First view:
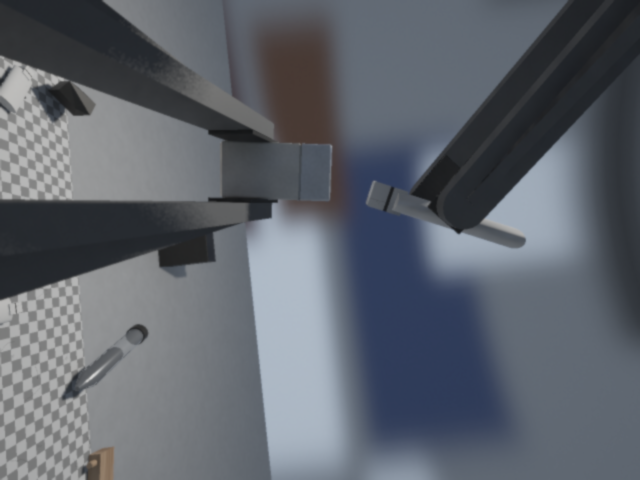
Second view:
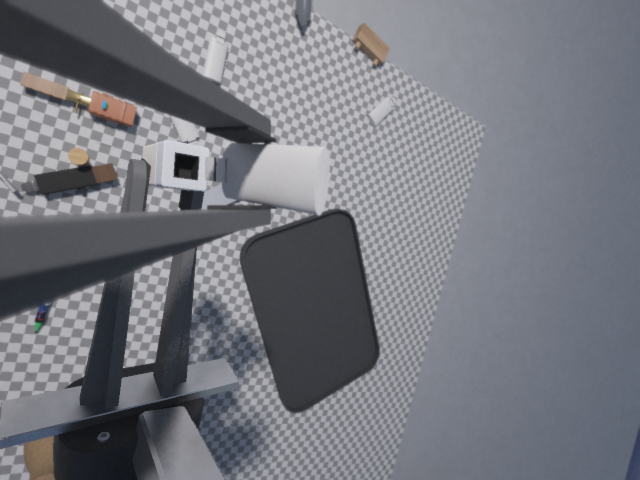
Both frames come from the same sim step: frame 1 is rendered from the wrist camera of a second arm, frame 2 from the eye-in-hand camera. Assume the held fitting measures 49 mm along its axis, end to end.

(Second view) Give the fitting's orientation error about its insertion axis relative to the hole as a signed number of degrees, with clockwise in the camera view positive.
-5°
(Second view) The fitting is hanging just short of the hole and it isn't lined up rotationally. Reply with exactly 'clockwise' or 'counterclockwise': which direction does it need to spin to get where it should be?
clockwise
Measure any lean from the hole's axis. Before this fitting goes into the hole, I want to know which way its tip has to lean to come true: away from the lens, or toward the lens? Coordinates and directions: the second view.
Away from the lens
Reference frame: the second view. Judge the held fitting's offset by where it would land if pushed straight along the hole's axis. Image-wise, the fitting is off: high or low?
Low
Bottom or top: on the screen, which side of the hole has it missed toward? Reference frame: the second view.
bottom
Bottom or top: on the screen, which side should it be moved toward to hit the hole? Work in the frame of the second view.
top
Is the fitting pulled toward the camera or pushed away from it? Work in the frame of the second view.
pushed
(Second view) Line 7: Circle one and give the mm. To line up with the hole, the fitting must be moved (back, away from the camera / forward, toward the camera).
Forward, toward the camera, 5 mm
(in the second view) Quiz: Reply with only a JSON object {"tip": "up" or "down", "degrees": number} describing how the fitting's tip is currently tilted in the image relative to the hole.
{"tip": "up", "degrees": 6}
